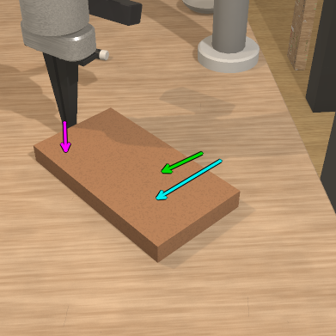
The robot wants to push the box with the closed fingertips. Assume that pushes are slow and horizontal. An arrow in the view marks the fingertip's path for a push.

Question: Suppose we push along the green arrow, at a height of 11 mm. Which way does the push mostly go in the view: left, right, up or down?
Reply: left

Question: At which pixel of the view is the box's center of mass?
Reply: [131, 174]

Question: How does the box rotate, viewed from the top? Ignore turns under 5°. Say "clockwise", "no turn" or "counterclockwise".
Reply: clockwise
